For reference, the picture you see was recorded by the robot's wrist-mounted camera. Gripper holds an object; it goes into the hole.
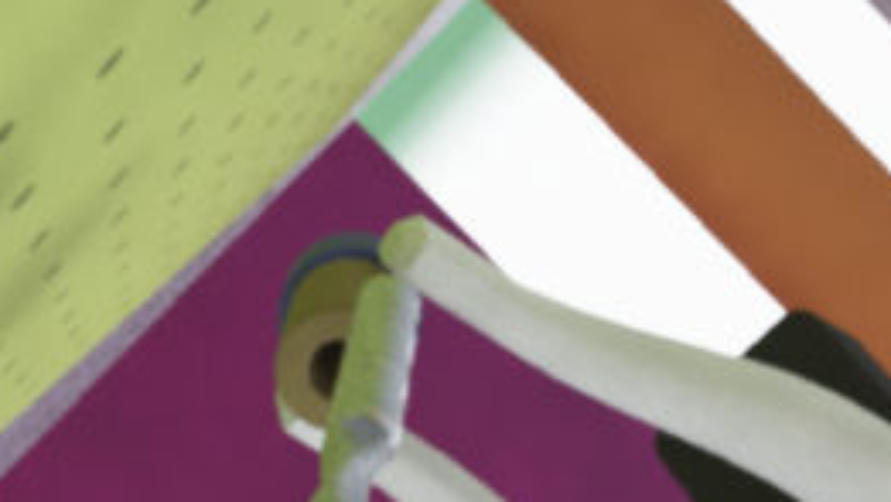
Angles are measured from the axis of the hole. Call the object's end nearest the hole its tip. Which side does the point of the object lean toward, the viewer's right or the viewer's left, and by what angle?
The viewer's right, 2°
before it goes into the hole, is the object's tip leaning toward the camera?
yes
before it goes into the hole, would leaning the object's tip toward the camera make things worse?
yes
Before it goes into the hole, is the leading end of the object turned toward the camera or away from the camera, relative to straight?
toward
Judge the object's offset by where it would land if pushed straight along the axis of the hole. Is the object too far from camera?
No
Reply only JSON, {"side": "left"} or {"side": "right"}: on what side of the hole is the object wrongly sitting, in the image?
{"side": "right"}
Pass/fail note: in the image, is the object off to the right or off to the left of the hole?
Off to the right
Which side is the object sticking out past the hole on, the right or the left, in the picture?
right
